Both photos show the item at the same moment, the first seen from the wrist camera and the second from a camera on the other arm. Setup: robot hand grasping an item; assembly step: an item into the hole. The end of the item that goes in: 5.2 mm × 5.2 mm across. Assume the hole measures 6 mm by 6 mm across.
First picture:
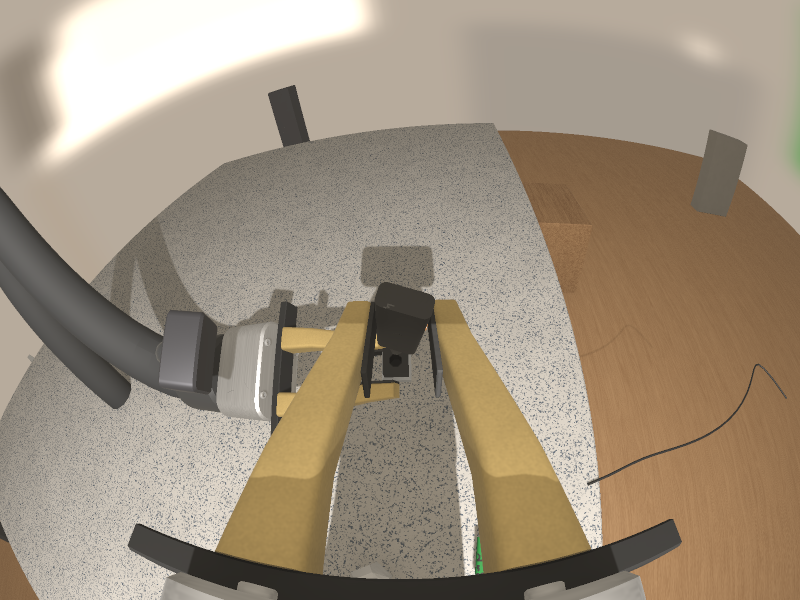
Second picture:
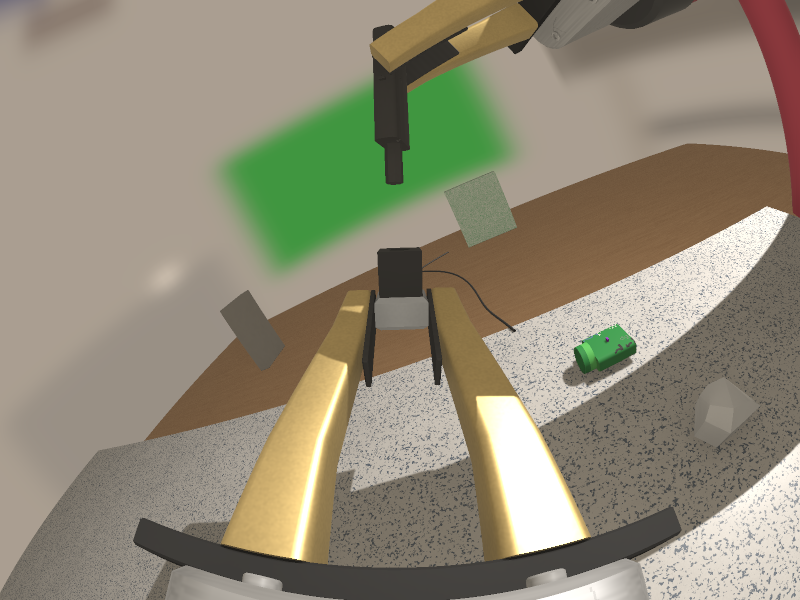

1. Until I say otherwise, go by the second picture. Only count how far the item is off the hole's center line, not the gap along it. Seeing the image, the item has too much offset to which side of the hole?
The left

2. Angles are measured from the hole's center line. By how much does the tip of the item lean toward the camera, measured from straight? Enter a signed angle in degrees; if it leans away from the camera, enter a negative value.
4°

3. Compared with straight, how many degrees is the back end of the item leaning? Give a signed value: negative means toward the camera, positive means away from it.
+4°
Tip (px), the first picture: (396, 349)
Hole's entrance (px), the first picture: (395, 360)
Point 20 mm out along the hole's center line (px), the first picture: (393, 351)
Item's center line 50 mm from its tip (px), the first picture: (403, 308)
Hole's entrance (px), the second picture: (399, 249)
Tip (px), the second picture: (394, 183)
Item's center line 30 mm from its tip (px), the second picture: (391, 97)
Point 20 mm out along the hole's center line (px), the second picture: (397, 185)
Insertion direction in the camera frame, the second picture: [0.03, 0.96, 0.26]
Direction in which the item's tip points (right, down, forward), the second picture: [0.04, 0.98, 0.19]
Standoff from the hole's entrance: 20.9 mm
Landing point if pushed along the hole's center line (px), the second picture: (396, 249)
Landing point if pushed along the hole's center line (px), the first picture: (397, 358)

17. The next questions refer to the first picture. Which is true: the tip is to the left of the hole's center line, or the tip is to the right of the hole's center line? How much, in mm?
Right, 1.2 mm

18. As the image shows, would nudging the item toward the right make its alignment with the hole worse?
Yes

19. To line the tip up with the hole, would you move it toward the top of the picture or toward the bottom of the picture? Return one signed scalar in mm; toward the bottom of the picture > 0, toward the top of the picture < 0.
+0.9

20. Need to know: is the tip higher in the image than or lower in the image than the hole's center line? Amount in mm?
Higher, 0.9 mm
